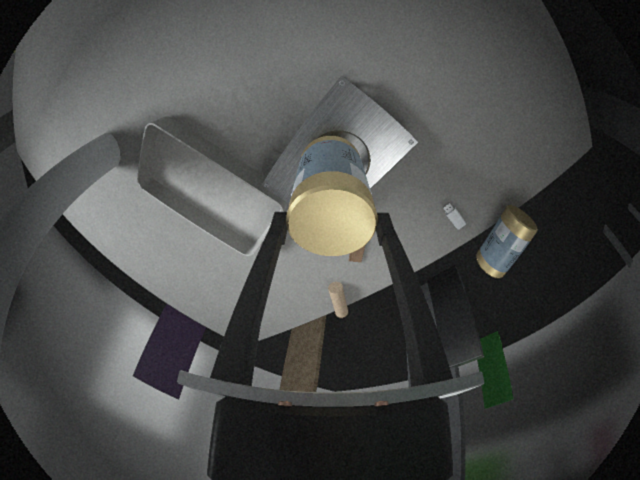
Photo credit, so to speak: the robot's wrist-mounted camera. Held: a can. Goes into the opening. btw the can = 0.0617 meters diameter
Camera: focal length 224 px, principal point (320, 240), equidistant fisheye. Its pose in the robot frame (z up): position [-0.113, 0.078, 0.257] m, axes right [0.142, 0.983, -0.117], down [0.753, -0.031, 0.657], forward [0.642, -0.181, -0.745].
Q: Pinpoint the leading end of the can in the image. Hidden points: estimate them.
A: (330, 163)
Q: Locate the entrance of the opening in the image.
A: (339, 160)
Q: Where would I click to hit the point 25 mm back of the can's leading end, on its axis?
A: (330, 174)
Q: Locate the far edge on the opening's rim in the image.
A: (334, 186)
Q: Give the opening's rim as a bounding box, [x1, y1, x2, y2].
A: [309, 132, 368, 186]
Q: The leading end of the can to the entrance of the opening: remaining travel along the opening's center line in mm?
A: Hard to tell at this size: probably 0 to 25 mm. A closer look would settle it.
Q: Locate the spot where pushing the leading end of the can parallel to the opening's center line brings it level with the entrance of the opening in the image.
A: (331, 158)
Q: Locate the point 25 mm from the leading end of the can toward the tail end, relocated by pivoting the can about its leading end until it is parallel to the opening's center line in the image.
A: (328, 173)
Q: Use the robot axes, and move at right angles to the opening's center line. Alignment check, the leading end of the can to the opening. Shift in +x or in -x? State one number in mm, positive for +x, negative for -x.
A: 3
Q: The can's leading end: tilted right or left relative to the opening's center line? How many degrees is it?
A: 5 deg left
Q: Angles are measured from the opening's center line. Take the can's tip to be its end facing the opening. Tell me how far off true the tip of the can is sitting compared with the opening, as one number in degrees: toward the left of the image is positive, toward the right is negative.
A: 5°
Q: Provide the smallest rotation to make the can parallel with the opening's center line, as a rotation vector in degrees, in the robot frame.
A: [5, -3, 0]
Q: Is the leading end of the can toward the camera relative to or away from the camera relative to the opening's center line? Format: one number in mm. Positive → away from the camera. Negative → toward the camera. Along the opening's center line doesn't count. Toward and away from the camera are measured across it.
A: -1
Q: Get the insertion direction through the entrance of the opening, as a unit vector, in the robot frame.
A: [0.00, 0.00, -1.00]
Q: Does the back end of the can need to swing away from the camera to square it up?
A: No
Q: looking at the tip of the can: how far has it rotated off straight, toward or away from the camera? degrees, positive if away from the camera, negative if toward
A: -2°
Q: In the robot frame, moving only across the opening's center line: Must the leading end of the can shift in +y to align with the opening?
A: yes
